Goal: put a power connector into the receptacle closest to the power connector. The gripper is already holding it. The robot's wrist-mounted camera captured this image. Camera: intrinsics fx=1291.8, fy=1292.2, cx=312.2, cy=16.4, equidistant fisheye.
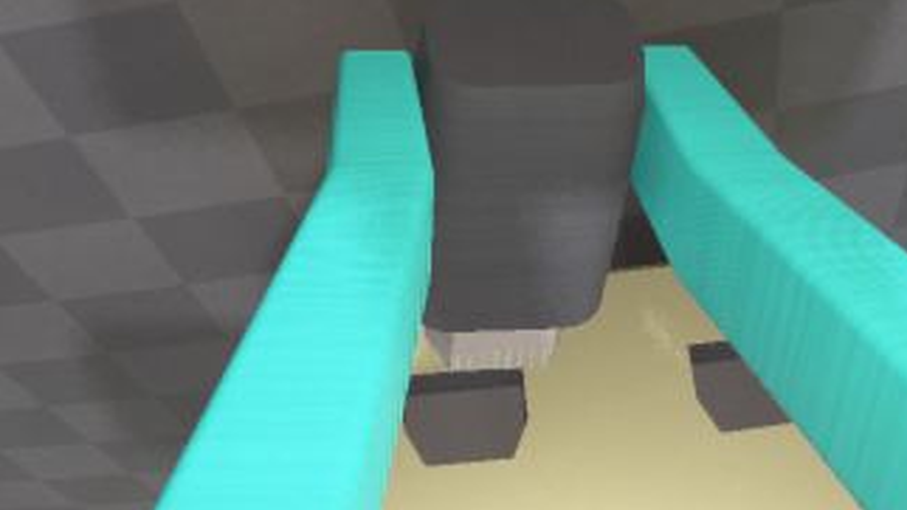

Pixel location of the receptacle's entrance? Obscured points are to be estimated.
(465, 416)
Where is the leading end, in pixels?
(493, 326)
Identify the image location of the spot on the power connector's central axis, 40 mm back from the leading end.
(528, 81)
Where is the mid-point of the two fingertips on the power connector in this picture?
(516, 105)
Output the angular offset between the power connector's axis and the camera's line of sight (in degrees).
39 degrees
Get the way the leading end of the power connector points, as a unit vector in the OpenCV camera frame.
[0.01, 0.79, 0.61]
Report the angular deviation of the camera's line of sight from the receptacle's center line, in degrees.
19 degrees
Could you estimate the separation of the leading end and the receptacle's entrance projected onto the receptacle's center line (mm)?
30 mm
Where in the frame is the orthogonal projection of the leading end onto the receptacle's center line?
(461, 334)
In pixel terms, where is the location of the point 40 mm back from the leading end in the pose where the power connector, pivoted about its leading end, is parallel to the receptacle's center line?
(493, 162)
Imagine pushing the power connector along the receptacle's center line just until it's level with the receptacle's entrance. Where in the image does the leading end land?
(492, 408)
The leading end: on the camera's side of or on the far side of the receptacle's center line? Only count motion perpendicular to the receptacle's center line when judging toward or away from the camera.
Far side
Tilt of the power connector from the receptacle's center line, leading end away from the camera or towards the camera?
Towards
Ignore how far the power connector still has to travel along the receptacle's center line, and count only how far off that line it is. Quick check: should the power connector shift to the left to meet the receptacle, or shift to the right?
It should shift to the left.
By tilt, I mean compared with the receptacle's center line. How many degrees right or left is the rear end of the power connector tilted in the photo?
6° right.
